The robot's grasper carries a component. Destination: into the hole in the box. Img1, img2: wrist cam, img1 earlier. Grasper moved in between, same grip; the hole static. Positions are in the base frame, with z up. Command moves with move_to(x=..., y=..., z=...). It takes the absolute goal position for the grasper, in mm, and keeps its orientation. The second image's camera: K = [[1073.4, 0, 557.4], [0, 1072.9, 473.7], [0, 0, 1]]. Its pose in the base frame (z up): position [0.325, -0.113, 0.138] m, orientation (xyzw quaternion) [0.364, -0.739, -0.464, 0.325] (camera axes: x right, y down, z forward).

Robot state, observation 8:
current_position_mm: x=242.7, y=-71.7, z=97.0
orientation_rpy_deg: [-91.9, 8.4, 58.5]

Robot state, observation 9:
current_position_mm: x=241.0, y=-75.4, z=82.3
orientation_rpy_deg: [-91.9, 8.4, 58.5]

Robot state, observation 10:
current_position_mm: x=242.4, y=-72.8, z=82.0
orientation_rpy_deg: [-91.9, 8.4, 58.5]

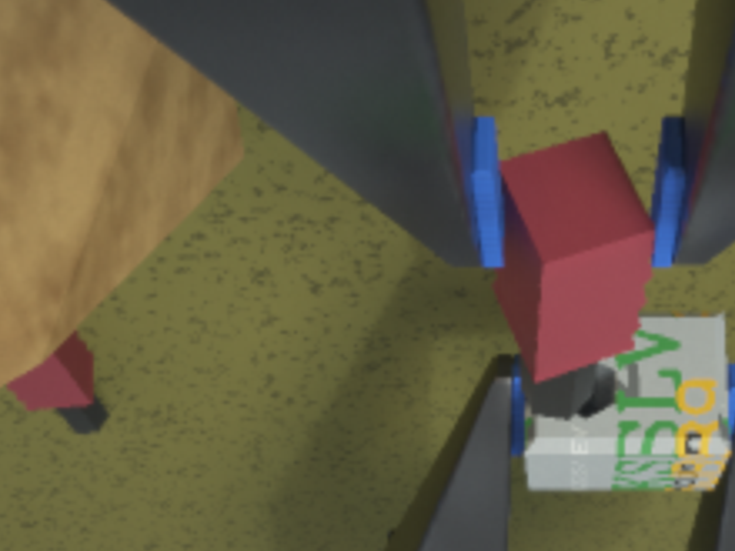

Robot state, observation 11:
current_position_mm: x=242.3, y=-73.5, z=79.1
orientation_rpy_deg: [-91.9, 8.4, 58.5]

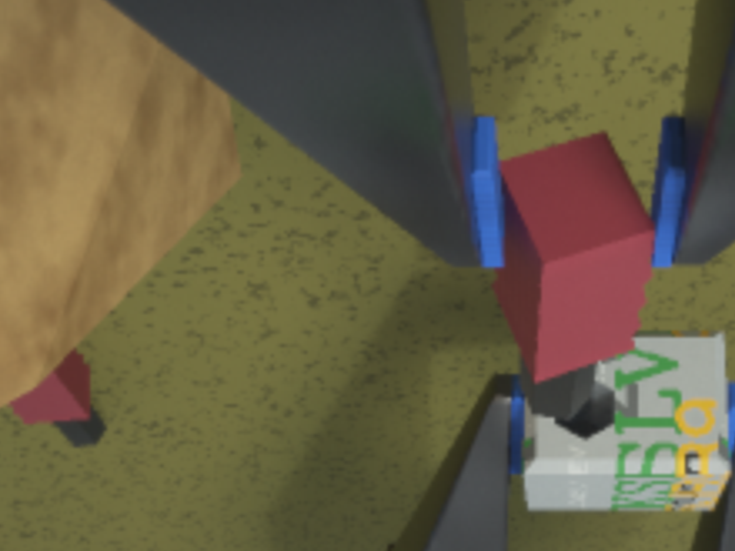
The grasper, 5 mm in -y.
move_to(x=242.3, y=-78.5, z=79.1)

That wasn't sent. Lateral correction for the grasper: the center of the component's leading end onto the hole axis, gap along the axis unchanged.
move_to(x=240.2, y=-77.1, z=78.0)

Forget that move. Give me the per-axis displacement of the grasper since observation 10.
x=-0.1, y=-0.7, z=-2.9

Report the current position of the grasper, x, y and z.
x=242.3, y=-73.5, z=79.1
